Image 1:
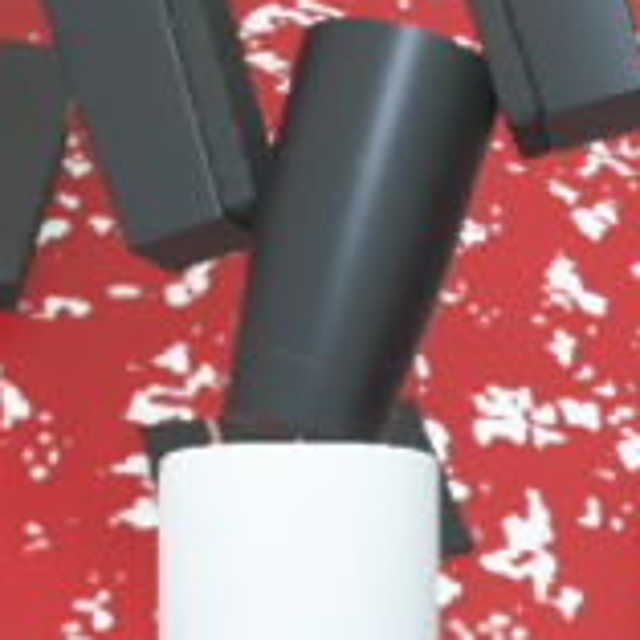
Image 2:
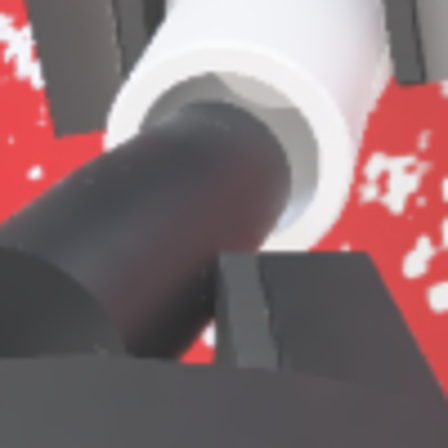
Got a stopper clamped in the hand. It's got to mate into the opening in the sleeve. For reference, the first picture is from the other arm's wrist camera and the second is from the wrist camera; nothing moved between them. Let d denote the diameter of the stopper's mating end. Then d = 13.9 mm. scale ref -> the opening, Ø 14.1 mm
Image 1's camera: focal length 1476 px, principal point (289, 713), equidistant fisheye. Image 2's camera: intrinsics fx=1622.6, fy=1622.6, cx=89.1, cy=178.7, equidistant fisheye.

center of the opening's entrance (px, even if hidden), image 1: (298, 458)
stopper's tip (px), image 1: (298, 435)
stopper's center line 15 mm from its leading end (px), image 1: (357, 226)
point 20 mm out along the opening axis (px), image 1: (298, 173)
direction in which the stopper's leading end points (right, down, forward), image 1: [-0.27, 0.96, 0.09]
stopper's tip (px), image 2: (223, 169)
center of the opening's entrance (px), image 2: (226, 160)
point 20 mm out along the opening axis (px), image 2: (172, 288)
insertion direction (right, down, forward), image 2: [0.25, -0.42, 0.88]
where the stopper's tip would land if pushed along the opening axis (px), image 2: (227, 160)
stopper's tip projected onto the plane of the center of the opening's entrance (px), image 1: (298, 458)
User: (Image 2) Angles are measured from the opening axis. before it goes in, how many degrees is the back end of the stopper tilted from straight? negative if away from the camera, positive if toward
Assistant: -7°
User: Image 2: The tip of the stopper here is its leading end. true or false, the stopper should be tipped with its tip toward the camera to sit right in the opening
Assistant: false
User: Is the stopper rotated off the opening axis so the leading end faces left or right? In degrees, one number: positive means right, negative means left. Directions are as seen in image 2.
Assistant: 14
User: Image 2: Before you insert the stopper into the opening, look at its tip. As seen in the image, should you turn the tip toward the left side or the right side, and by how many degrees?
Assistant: The left side, 14 degrees
